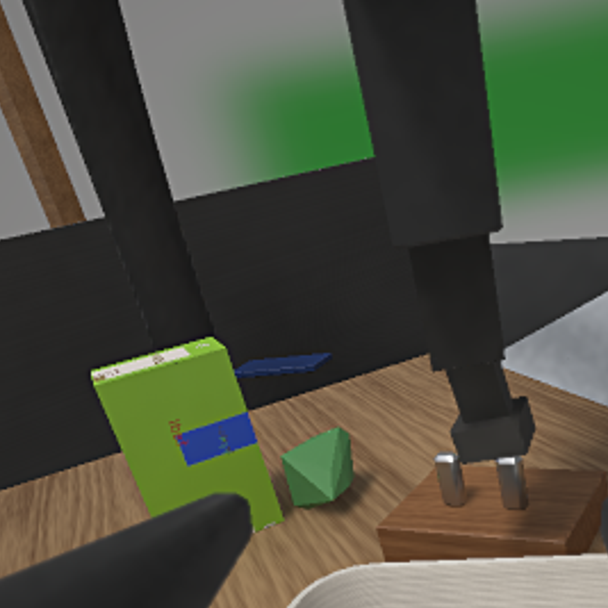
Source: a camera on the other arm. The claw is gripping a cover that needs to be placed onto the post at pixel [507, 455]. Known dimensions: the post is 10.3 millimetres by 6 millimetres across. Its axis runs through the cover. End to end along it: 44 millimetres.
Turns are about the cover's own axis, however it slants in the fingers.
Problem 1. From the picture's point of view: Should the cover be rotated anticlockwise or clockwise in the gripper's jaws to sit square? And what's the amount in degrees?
16.8 deg anticlockwise
